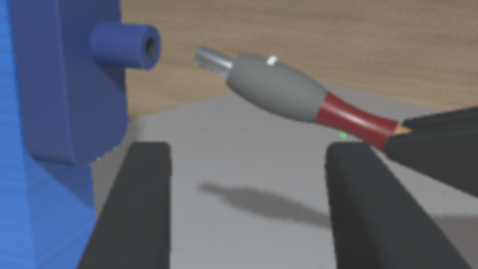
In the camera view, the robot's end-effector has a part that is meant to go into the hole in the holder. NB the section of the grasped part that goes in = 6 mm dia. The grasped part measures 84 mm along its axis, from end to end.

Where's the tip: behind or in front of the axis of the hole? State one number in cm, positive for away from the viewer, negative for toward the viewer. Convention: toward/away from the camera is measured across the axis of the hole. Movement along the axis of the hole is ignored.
-0.49
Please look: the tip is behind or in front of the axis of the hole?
in front
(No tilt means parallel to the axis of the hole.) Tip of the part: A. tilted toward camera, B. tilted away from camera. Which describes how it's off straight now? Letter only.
A
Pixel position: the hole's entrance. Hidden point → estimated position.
[150, 47]
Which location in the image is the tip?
[198, 54]
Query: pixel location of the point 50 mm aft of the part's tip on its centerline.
[356, 122]
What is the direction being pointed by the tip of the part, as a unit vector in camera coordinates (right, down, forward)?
[-0.89, -0.41, 0.19]
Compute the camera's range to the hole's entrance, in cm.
28.8 cm
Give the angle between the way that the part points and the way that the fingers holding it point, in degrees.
22 deg
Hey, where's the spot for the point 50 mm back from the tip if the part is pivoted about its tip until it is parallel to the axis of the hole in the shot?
[364, 67]
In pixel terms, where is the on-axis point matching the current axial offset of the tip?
[205, 52]
